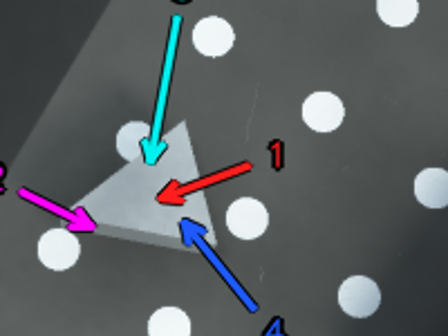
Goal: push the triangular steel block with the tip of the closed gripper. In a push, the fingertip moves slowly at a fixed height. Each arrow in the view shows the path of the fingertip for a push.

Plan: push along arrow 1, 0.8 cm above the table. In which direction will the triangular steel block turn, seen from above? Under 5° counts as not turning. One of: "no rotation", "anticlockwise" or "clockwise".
no rotation
